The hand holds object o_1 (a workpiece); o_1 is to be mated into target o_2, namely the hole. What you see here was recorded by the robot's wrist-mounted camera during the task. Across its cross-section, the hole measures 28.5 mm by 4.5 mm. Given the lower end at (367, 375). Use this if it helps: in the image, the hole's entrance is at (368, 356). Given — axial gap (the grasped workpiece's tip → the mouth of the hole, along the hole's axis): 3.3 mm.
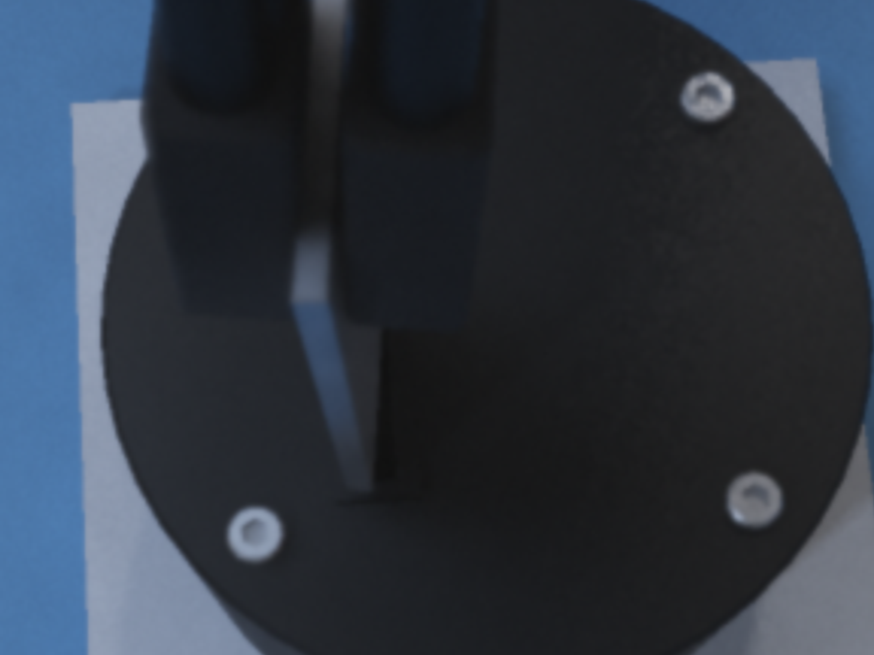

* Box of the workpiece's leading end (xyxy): [347, 263, 385, 491]
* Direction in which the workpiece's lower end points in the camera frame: [0.01, 0.18, 0.98]
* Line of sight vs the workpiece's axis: 20°
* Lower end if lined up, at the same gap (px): (367, 346)
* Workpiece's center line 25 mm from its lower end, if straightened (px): (356, 286)
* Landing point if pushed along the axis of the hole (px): (368, 385)
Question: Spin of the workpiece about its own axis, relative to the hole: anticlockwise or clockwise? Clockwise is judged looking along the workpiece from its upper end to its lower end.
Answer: Clockwise
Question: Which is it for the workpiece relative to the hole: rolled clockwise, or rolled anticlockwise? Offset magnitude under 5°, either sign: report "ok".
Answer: Clockwise
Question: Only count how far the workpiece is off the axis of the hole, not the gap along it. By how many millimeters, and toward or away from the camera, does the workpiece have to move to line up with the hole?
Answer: 3.4 mm away from the camera.
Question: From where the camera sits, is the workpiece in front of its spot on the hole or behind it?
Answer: in front
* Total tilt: 1°
